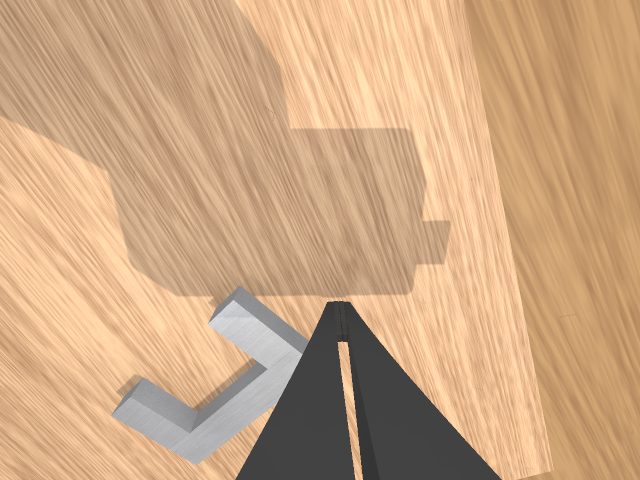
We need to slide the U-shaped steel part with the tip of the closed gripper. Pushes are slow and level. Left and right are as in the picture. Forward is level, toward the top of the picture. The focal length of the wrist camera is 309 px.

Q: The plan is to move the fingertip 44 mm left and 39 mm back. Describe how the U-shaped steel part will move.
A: It slides along with almost no turn.
